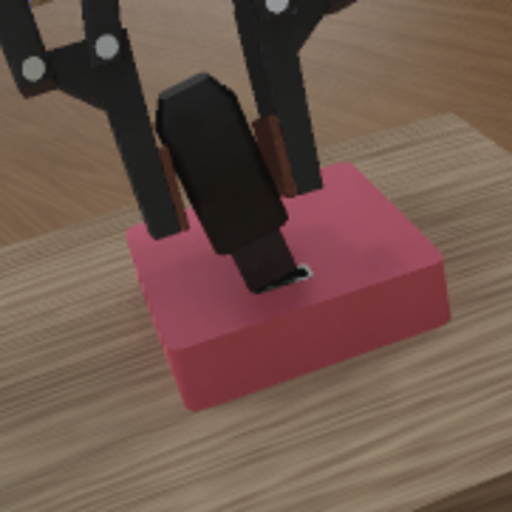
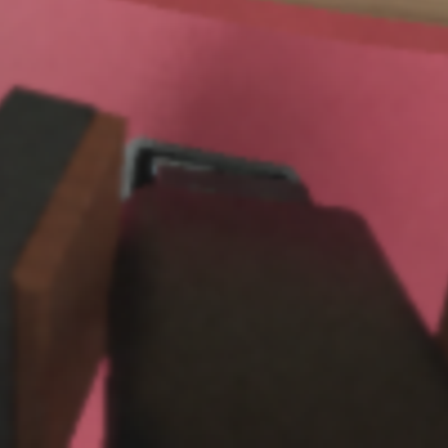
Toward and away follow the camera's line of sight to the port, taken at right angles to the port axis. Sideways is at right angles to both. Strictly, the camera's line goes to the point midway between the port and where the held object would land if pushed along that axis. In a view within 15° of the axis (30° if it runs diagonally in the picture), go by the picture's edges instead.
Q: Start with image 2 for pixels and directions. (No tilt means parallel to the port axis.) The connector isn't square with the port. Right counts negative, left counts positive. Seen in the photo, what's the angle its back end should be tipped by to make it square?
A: 11°

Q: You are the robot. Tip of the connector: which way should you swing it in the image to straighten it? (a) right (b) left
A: a

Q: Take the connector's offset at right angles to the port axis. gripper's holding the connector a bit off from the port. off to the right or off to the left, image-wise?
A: to the right

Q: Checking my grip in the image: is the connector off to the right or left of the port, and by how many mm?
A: Right, 1.7 mm
